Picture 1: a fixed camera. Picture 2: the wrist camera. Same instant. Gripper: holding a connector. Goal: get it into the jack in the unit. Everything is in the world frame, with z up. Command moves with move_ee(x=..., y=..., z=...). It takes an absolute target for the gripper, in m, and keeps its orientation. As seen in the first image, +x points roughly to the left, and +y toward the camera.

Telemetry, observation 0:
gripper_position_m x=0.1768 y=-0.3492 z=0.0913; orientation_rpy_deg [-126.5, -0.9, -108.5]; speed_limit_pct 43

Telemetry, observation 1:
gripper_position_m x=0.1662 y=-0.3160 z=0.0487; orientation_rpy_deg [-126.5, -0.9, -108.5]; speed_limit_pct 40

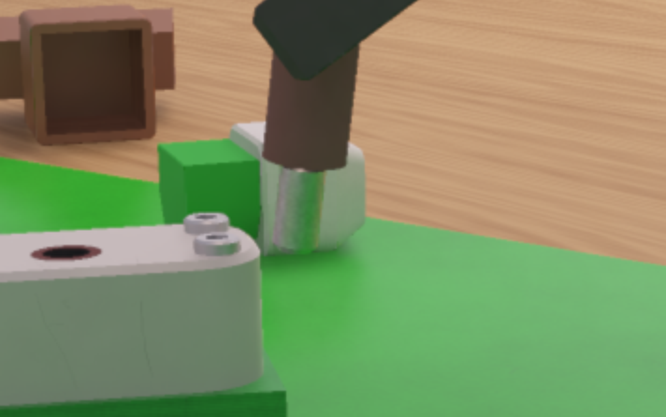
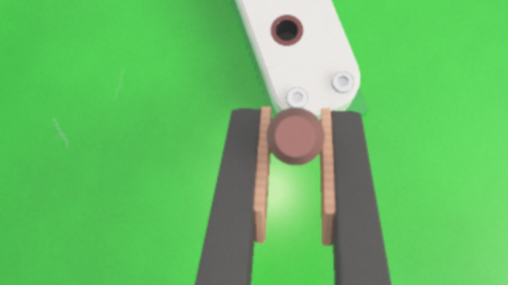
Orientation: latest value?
[-126.5, -0.9, -108.5]
